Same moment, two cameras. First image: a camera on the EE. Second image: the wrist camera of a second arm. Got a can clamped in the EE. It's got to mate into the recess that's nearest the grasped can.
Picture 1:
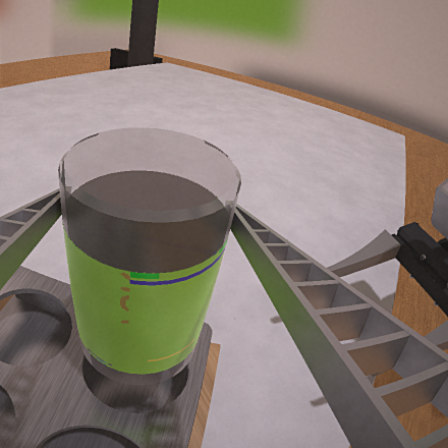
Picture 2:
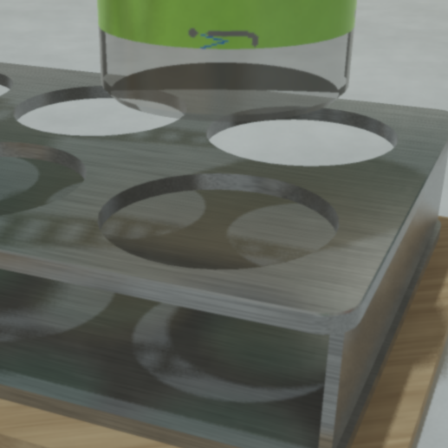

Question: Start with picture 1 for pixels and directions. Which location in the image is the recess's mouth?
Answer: (135, 365)
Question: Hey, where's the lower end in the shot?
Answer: (138, 336)
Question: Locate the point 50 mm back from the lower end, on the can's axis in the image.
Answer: (142, 270)
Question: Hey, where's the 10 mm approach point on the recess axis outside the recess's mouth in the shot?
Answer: (136, 357)
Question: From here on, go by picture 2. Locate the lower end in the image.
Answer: (224, 88)
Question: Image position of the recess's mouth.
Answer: (217, 215)
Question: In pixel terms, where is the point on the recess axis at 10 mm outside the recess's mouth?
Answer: (218, 177)
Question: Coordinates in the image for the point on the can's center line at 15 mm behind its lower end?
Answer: (225, 20)
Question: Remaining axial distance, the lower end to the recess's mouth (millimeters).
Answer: 31.7 mm
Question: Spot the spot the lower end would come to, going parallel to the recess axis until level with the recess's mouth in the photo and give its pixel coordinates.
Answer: (221, 215)
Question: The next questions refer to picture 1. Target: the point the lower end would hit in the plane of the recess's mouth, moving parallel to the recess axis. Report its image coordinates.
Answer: (135, 364)
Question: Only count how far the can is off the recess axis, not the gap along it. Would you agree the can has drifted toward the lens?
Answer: No
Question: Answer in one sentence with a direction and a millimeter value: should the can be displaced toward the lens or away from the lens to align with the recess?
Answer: It should be displaced 1.0 mm toward the lens.
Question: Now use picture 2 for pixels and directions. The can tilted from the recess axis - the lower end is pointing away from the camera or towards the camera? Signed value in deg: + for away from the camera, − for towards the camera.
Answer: 0
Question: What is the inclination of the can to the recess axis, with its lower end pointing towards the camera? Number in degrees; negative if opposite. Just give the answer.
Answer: 0
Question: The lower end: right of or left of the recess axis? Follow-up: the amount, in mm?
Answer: Right, 1.0 mm
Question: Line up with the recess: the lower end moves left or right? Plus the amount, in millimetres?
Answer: Left, 1.0 mm
